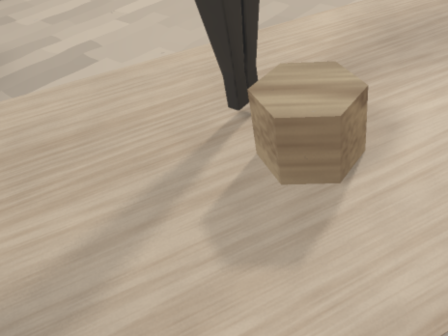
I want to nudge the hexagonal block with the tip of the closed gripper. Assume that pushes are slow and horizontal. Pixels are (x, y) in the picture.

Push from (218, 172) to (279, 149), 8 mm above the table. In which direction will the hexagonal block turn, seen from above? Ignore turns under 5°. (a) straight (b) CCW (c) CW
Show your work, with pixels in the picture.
In the picture, it goes mostly right.
The center of mass is at (309, 121). Projected to the push's height, it's at (309, 137).
The push's line passes through the center of mass.
Pushing right, through the center of mass, slides it with almost no turn.
Answer: a
